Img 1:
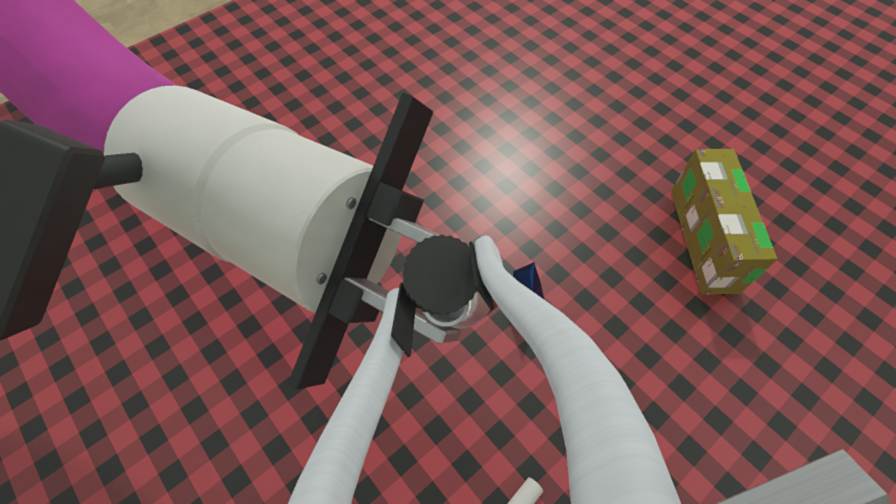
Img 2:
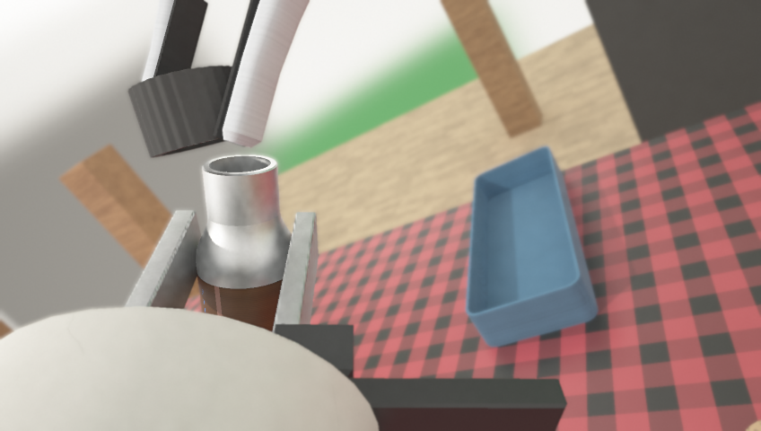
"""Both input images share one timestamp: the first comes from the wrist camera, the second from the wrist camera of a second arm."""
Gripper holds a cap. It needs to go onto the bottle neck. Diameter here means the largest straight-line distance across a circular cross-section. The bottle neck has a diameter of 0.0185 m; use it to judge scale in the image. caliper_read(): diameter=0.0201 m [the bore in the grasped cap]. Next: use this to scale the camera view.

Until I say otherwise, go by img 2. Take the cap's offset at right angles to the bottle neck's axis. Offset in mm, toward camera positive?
1.7 mm
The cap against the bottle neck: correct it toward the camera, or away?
away
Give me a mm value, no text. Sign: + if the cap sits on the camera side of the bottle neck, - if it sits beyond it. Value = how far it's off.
1.7
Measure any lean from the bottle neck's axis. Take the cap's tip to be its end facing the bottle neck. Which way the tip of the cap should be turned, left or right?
It should be turned to the left.
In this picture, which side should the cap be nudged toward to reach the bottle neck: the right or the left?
It should be nudged toward the right.
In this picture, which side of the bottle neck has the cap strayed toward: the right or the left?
It has strayed toward the left.
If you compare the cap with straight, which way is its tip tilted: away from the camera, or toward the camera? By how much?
Toward the camera, 16 degrees
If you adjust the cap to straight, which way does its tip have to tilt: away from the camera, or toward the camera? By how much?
Away from the camera, 16 degrees
